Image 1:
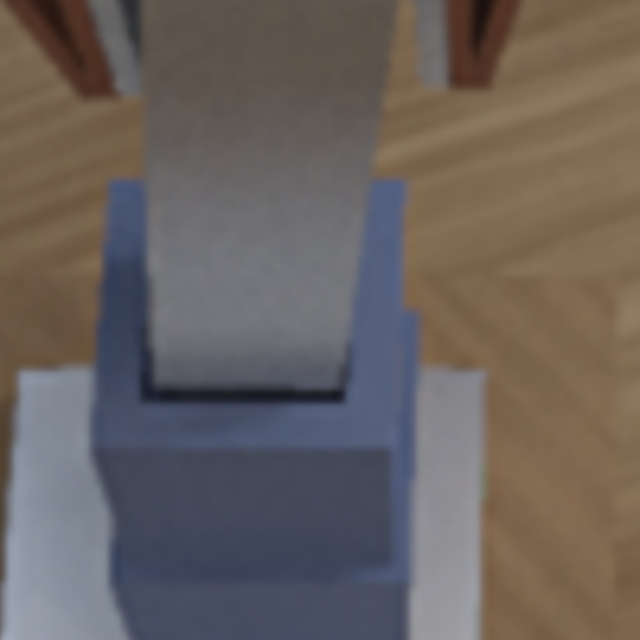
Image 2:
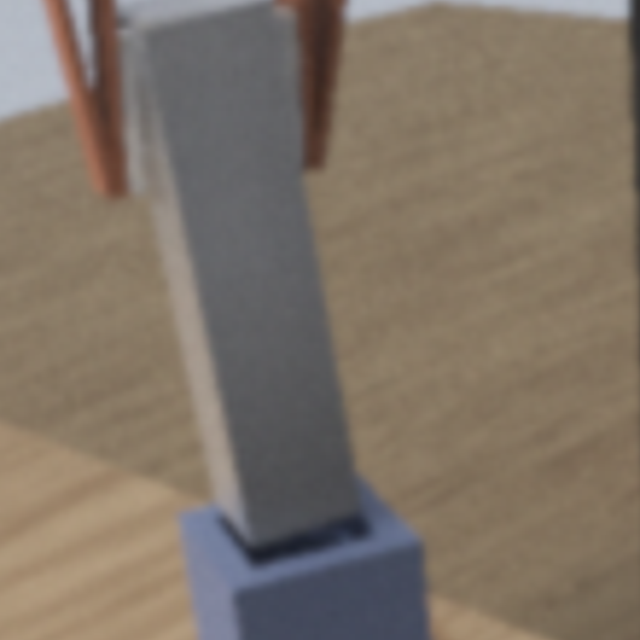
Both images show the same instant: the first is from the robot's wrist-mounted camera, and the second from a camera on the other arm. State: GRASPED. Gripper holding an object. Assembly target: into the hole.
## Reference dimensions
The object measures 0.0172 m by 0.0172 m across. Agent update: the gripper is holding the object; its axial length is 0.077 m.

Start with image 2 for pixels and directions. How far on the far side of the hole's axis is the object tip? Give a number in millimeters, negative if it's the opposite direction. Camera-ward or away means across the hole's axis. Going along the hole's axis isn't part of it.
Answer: 0.8
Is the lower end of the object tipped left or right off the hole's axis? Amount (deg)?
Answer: 3.7 degrees right
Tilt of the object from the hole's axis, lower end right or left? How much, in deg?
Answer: 3.7 degrees right
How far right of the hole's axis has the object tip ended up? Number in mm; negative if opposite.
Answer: -0.7
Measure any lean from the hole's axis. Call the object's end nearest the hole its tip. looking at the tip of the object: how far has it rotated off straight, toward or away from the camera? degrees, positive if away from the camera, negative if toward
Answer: +2.0°
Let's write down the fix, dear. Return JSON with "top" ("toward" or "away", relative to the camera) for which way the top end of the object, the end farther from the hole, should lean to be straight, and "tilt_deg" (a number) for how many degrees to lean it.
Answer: {"top": "away", "tilt_deg": 2.0}
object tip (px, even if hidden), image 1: (251, 309)
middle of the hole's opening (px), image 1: (248, 309)
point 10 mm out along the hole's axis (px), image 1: (242, 265)
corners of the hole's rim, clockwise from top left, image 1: (153, 221), (355, 221), (346, 402), (140, 402)
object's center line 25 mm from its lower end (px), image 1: (258, 185)
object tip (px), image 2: (289, 510)
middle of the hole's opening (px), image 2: (295, 526)
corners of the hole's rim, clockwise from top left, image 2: (214, 517), (335, 486), (380, 535), (253, 569)
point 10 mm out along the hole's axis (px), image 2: (288, 464)
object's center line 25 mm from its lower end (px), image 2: (257, 355)
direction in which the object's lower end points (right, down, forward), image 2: [0.13, 0.81, 0.57]
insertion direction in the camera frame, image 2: [0.07, 0.84, 0.53]
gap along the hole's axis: 2.3 mm
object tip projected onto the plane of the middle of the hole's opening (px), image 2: (291, 524)
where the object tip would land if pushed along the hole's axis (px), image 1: (252, 318)
